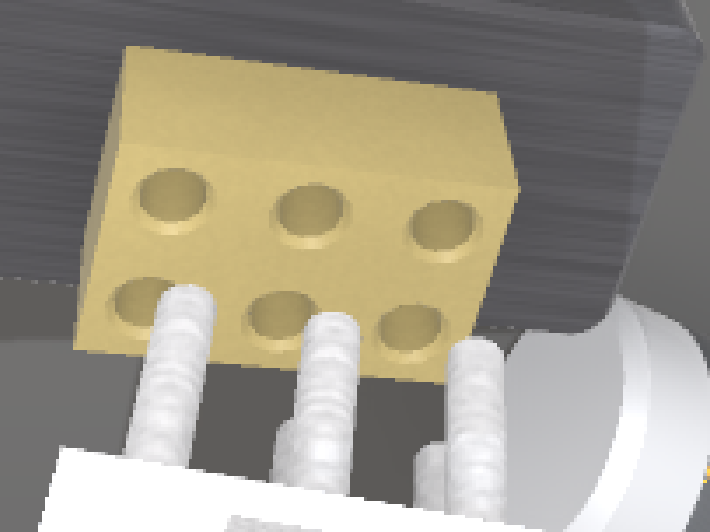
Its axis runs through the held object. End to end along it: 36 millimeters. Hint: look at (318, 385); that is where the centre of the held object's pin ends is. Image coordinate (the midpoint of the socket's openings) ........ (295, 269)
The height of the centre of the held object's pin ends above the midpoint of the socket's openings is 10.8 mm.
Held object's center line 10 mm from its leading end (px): (307, 486)
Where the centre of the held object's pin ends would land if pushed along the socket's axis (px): (311, 291)
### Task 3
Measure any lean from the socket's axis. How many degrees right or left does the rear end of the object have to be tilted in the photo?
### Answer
8° right.
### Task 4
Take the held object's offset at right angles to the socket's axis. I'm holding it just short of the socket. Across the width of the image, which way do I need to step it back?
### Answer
To the left.
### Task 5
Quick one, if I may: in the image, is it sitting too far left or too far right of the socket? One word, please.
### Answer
right
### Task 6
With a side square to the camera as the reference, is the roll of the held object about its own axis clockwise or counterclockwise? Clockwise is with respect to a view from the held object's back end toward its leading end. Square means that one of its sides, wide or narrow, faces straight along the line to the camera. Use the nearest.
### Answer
Clockwise
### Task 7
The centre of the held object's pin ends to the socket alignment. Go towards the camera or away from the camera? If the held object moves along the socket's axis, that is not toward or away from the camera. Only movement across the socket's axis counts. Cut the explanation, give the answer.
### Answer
Towards
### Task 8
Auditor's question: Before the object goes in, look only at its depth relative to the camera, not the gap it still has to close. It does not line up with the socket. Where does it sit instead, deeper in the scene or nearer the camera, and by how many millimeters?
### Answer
Deeper in the scene, 2.7 mm
